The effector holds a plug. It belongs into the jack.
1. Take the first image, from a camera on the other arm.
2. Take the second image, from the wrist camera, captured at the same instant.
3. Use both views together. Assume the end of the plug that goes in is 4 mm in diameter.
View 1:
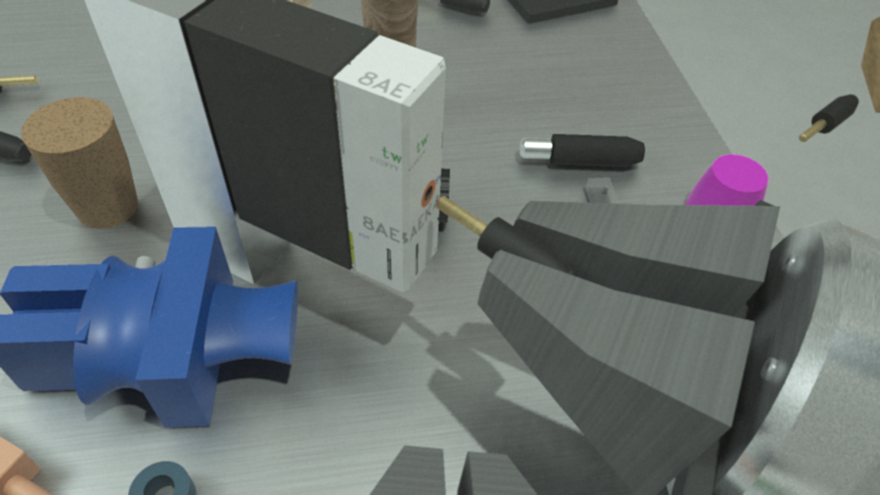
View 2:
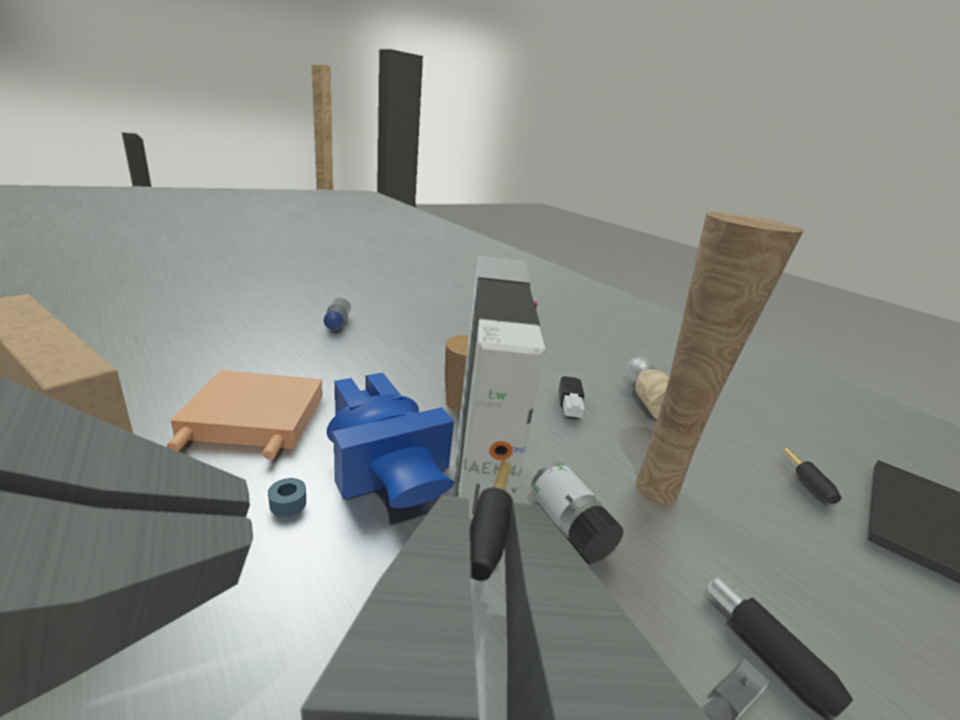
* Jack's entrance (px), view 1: (428, 193)
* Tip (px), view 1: (439, 201)
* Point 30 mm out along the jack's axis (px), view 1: (526, 233)
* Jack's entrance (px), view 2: (501, 450)
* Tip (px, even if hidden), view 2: (505, 464)
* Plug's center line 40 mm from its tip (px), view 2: (481, 558)
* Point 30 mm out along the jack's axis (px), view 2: (504, 515)
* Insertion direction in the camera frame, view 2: [0.01, -0.45, 0.89]
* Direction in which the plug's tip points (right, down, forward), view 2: [0.21, -0.44, 0.87]
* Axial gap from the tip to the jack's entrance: 2.5 mm
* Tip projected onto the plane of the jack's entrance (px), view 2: (505, 459)
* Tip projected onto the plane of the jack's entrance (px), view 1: (431, 198)

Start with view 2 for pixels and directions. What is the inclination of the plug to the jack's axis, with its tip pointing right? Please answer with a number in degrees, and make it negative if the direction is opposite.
12

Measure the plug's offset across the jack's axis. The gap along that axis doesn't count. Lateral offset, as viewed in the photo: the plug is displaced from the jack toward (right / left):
Right

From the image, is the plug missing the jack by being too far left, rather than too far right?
No

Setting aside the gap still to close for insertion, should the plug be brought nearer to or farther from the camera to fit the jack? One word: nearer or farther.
nearer

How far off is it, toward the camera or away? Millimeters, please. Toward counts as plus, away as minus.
-3.9 mm
